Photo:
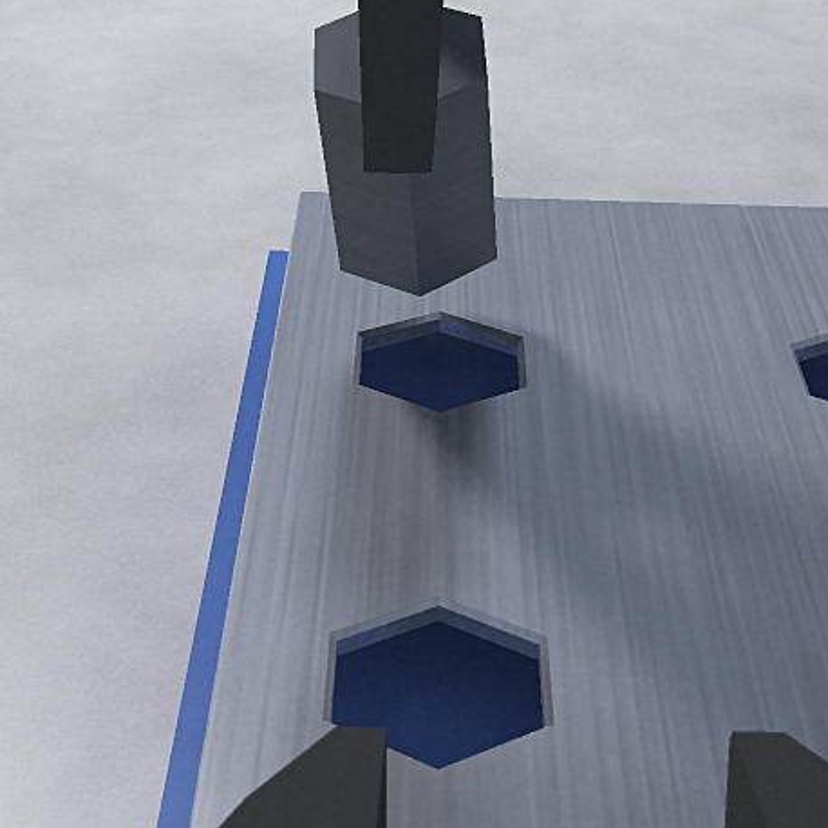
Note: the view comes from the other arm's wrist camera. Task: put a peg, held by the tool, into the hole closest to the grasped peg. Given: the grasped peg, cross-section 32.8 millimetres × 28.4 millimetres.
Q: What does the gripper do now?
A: Swing the peg's top 5° right and 16° to the far side, pivoting on its lower end. Twist it 2° clockwise, as seen from its top. Shift the peg 4.8 mm right and 16.8 mm to the near side. Then guide it straight in.
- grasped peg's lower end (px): (417, 234)
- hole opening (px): (440, 359)
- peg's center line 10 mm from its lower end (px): (413, 193)
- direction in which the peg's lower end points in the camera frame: [0.05, 0.68, 0.74]
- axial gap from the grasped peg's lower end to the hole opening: 16.6 mm
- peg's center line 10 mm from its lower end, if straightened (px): (418, 184)
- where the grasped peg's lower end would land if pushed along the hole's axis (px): (415, 312)
